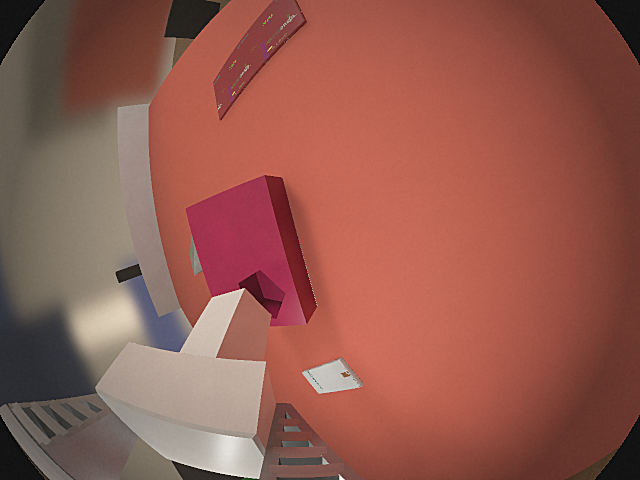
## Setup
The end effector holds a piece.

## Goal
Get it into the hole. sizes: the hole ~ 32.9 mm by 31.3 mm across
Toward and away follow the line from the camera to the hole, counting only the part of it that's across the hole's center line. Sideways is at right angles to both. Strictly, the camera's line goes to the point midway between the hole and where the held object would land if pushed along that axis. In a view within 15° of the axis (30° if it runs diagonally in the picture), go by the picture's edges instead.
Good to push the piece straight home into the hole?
No. Tilt the piece's tail end 17° toward the top of the picture and 10° to the far side, pivoting on its leading end. Turn it 16° counterclockwise, as seen from its tail end. Then slide it straight in.

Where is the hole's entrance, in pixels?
(260, 296)

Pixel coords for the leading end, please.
(239, 314)

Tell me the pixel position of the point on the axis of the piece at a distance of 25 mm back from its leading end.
(227, 347)

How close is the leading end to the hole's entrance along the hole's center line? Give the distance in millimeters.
24 mm

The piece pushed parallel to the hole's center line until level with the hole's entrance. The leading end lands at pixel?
(260, 296)

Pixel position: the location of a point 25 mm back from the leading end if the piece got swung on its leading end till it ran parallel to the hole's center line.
(210, 339)
